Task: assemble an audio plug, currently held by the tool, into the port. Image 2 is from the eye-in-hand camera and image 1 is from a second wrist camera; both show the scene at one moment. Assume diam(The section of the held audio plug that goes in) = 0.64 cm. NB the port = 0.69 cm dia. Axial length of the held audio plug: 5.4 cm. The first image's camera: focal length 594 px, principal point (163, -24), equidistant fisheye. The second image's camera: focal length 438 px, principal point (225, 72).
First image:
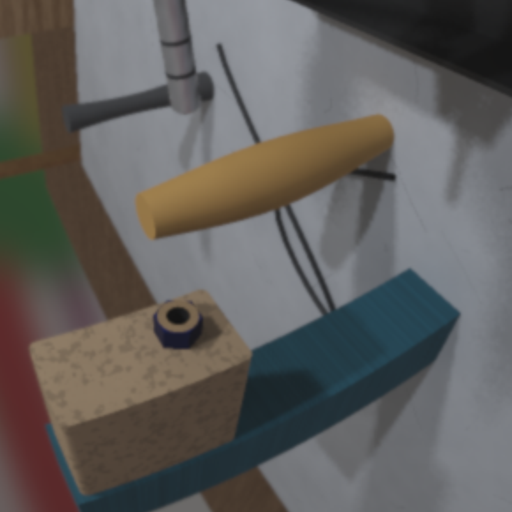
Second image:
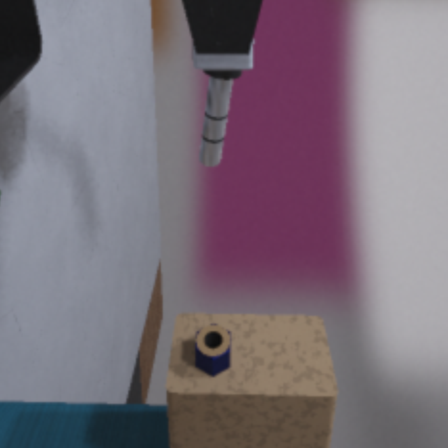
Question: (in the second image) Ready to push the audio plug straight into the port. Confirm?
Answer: Not yet. Tilt the audio plug's back end 7.1° left and 5.5° away from the camera, pivoting on its tip. Move the audio plug 0.7 mm right. Then guide it straight in.
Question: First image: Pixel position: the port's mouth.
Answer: (178, 315)
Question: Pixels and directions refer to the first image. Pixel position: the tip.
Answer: (186, 108)
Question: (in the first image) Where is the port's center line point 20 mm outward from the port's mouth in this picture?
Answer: (179, 272)
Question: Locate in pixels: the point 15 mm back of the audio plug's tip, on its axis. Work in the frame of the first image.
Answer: (176, 46)
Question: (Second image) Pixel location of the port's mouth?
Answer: (213, 339)
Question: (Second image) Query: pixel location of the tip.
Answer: (209, 162)
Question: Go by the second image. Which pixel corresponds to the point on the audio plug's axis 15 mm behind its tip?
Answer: (215, 118)
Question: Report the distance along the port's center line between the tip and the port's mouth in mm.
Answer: 72.4 mm
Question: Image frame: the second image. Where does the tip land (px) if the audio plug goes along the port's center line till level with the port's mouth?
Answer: (211, 339)
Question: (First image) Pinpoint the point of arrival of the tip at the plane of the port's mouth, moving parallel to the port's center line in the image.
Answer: (180, 315)
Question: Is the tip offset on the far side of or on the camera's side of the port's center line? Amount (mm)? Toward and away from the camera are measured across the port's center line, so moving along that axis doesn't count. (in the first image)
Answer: 0.3 mm to the far side
